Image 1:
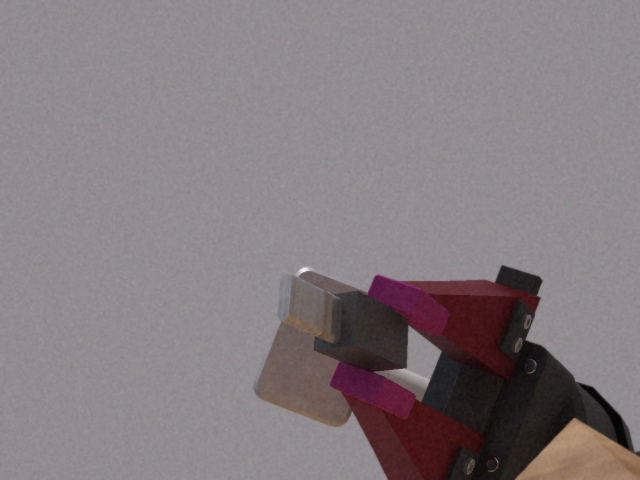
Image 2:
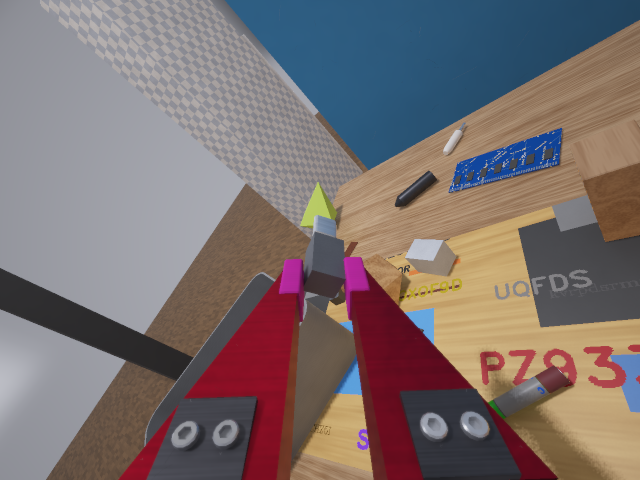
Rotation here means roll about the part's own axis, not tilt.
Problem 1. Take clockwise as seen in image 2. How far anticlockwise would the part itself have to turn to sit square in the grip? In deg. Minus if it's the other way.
22
